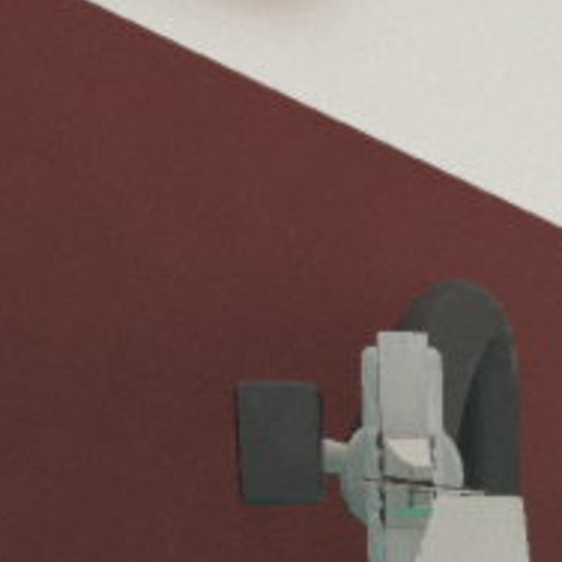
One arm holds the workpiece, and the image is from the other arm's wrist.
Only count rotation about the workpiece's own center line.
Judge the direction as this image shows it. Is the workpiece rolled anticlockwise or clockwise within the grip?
Clockwise
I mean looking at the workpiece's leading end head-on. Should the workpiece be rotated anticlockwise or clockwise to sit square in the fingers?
Anticlockwise
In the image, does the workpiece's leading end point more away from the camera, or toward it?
Toward
